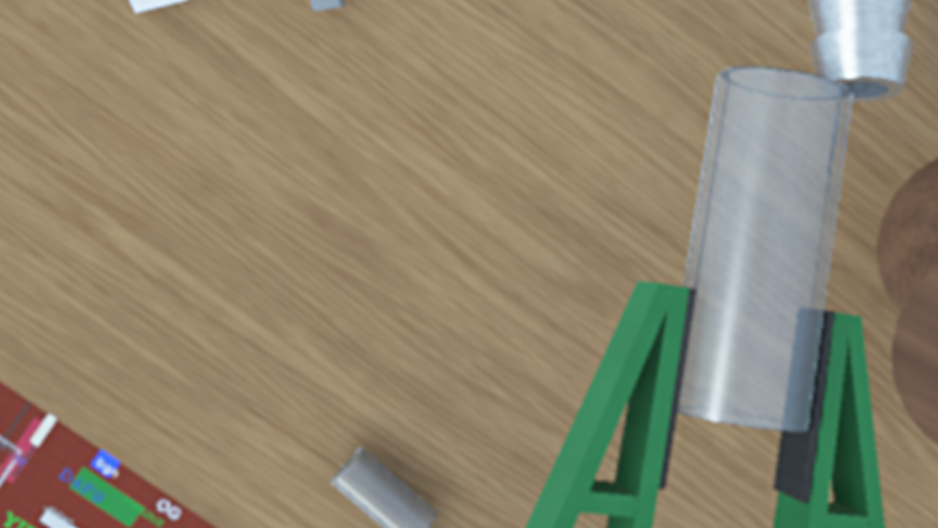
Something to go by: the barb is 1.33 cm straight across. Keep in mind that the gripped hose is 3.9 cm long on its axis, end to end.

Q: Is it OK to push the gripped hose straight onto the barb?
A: No. Swing the gripped hose's rear end 9° right and 6° to the near side, pivoting on its leading end. Move the gripped hose 9.4 mm right and 7.6 mm to the far side. Then push it straight on.
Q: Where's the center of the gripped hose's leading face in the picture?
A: (785, 84)
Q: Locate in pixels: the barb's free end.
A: (861, 89)
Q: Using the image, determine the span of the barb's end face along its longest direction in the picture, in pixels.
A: 82
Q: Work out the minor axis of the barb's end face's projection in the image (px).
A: 26
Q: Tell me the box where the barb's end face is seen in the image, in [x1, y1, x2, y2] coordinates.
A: [820, 76, 903, 102]
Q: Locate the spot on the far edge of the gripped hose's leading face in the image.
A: (788, 98)
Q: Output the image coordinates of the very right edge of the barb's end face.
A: (903, 89)
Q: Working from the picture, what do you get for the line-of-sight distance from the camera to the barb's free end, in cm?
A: 14.2 cm
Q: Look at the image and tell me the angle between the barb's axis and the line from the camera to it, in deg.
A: 72
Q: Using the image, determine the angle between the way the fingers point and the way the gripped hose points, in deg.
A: 0
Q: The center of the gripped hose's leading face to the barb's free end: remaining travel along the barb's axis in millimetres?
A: 1.6 mm
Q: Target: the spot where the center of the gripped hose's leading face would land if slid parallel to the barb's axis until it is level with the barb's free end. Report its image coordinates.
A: (785, 71)
